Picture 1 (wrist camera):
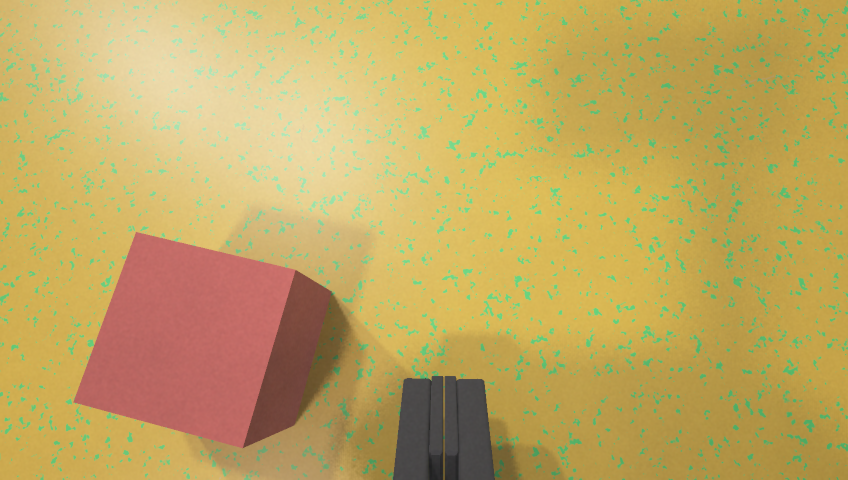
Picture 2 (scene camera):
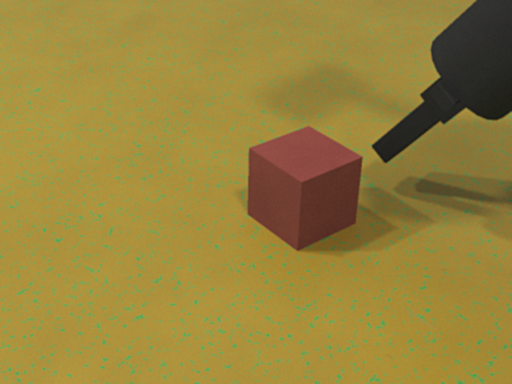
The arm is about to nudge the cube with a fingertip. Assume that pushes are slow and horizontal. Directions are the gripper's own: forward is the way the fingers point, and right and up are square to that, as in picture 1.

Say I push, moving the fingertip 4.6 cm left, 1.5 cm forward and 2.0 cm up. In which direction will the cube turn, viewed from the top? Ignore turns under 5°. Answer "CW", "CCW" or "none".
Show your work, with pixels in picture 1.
The push goes from (443, 394) to (229, 272).
In picture 1, it goes mostly left.
The center of mass is at (223, 338).
The push's line passes above the center of mass.
Pushing left, above the center of mass, turns it counterclockwise.
Answer: CCW
